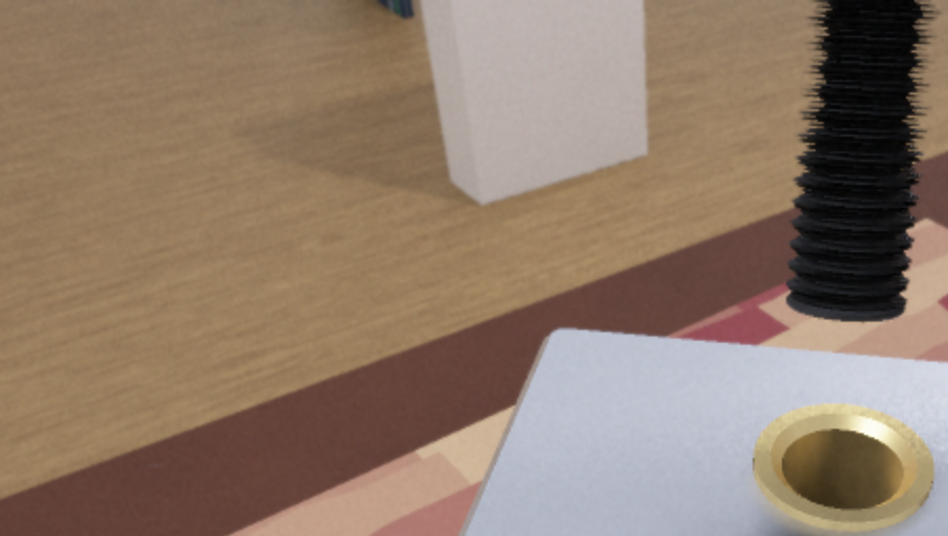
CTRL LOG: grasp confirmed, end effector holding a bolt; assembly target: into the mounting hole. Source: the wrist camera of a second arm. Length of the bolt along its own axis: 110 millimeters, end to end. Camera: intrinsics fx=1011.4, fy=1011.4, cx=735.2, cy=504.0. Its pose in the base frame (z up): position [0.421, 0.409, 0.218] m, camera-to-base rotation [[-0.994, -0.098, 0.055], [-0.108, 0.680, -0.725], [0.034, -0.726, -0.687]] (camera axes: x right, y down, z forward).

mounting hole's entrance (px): [843, 459]
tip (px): [844, 308]
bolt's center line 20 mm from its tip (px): [857, 179]
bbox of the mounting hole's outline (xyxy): [782, 420, 905, 501]
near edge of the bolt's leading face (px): [842, 321]
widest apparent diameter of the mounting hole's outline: 123 px
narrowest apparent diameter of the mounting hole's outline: 79 px
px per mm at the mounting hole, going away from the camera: 3.8
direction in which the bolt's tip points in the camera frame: [-0.05, 0.91, 0.41]
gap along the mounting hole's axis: 24.8 mm
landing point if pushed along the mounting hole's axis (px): [829, 427]
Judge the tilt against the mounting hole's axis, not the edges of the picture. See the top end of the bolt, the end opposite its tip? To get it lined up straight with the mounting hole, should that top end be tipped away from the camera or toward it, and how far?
Toward the camera, 19 degrees.
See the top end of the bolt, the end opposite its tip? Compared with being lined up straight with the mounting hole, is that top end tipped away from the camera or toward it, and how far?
Away from the camera, 19 degrees.
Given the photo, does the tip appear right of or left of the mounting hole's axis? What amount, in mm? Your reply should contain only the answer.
3.1 mm left
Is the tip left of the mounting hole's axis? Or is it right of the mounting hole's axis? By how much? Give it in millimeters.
3.1 mm left
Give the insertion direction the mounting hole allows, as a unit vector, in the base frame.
[0.00, 0.00, -1.00]
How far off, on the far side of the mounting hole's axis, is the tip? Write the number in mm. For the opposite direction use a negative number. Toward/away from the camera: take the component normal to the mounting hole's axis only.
8.1
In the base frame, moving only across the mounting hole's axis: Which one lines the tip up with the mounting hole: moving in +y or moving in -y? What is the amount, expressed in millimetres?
8.2 mm +y
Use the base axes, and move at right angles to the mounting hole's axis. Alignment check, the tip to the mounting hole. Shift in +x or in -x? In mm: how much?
2.7 mm -x
